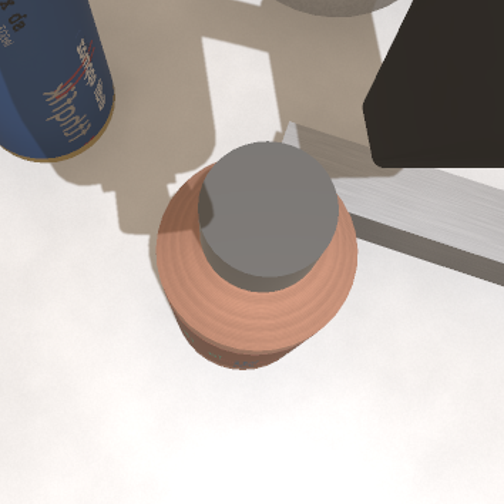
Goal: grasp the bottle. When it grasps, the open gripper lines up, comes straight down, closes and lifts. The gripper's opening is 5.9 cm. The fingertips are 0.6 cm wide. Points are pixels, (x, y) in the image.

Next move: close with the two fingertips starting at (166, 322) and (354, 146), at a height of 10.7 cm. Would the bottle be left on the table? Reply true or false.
false
